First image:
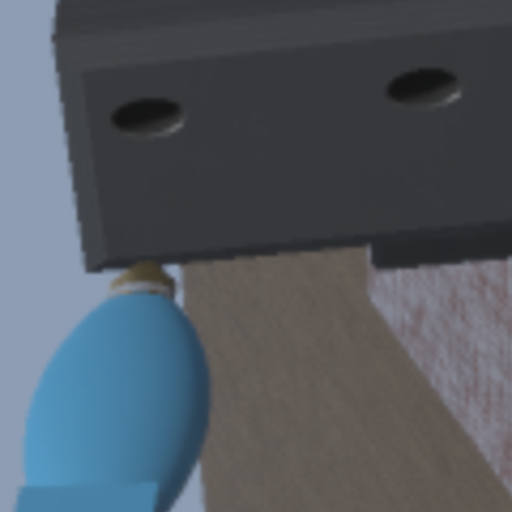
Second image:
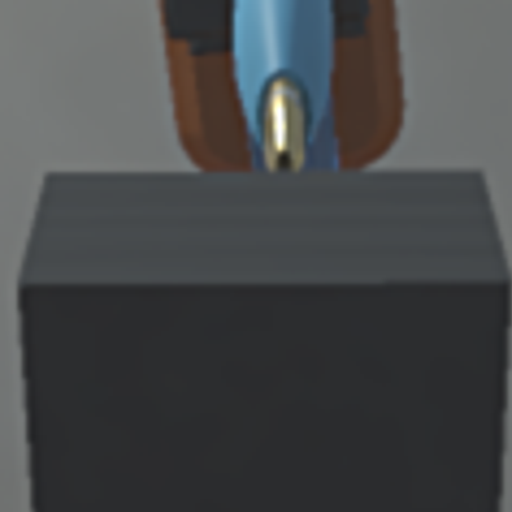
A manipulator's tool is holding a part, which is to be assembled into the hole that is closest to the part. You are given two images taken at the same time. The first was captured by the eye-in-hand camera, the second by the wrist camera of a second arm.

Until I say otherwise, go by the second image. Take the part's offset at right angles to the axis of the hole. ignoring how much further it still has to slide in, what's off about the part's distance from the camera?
it's too close
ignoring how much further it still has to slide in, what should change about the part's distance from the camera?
make it farther
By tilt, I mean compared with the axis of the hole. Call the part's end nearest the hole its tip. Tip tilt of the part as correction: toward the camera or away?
As correction, the tip should be tilted 5° toward the camera.
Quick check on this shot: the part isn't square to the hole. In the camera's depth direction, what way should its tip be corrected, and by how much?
Toward the camera, 5°
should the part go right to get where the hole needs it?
no
